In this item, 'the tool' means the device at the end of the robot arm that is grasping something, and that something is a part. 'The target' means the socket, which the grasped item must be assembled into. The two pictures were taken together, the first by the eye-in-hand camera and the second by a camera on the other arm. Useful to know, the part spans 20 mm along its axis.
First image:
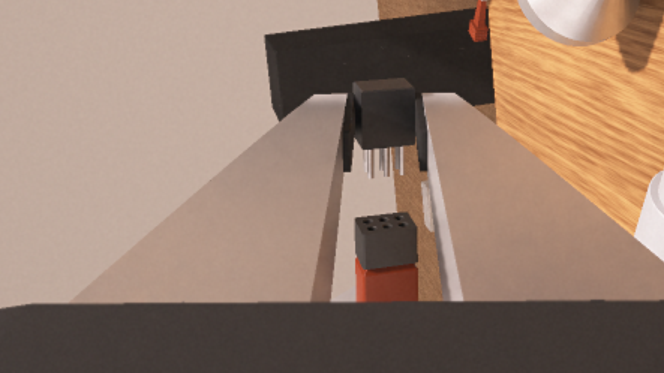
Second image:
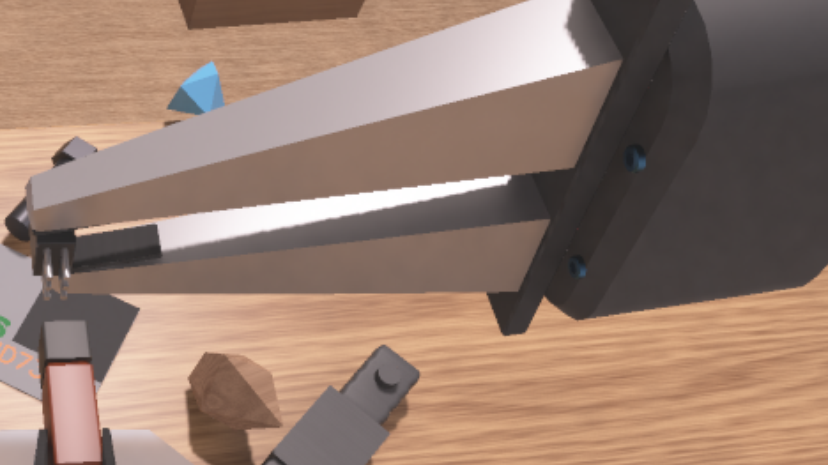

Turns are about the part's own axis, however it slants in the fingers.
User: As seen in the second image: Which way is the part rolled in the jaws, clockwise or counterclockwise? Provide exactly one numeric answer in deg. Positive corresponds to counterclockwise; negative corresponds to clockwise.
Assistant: -14
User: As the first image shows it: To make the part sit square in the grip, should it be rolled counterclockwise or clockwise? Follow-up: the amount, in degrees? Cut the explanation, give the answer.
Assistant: Clockwise, 14°
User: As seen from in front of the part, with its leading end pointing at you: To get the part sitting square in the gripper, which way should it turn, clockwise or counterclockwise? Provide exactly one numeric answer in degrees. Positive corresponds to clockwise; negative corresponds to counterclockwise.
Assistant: -14
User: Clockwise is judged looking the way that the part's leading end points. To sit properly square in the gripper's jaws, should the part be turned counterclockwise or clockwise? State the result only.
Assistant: Clockwise
